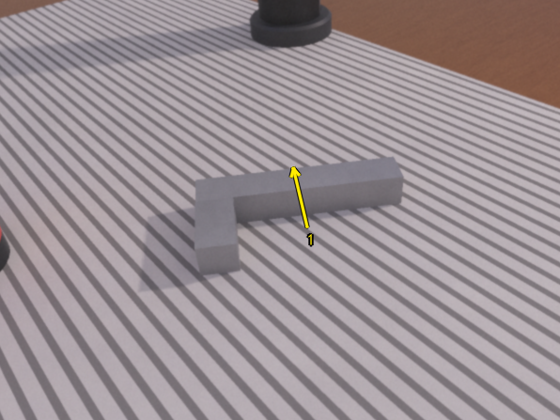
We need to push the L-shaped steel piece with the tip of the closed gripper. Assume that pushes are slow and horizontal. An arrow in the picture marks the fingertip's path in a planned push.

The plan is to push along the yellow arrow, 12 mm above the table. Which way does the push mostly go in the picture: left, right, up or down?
up

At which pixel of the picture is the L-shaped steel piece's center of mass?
[279, 201]

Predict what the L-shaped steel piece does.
It slides, and turns counterclockwise by about 35° (seen from above).
